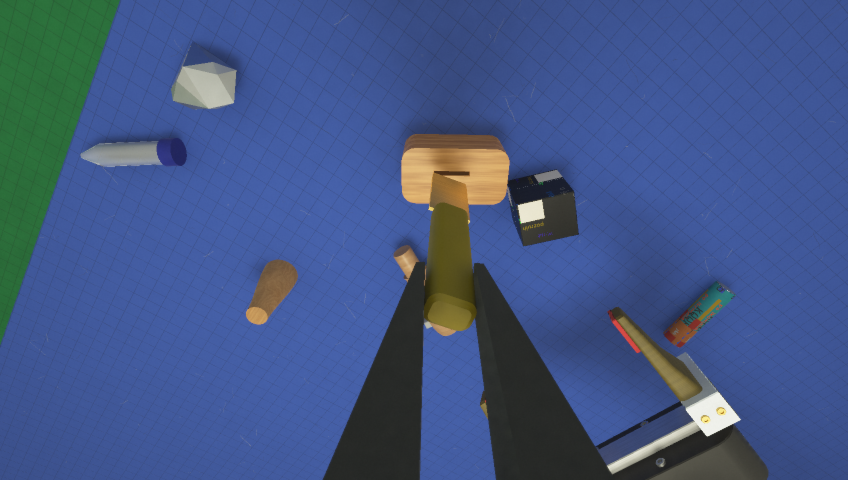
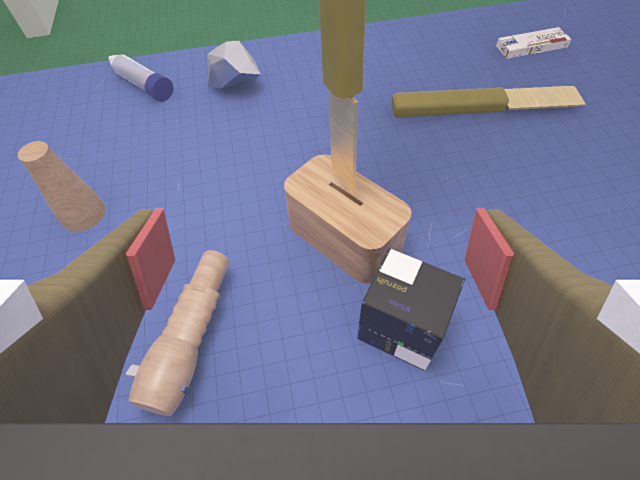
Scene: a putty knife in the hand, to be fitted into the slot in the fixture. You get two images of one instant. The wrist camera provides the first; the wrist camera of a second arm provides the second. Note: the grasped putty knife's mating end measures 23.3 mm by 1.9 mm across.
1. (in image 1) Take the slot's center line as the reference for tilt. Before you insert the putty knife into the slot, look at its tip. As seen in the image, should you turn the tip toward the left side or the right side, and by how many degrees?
The left side, 2.0 degrees

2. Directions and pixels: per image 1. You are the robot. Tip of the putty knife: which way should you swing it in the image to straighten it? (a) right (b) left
b

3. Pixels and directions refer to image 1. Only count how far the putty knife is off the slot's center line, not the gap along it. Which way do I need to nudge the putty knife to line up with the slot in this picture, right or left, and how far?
Right, 2 mm

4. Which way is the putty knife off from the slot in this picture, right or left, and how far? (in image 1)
Left, 2 mm

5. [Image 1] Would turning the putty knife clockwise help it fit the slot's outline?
No.

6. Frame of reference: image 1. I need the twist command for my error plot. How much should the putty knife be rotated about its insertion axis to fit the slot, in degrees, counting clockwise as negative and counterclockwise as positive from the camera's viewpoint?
19.0°

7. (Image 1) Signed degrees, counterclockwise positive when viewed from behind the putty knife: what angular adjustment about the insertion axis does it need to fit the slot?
+19.0

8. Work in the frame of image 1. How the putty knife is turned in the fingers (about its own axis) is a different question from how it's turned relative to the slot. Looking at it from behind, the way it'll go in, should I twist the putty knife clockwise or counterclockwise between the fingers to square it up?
counterclockwise

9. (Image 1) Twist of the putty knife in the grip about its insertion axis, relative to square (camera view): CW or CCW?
CW
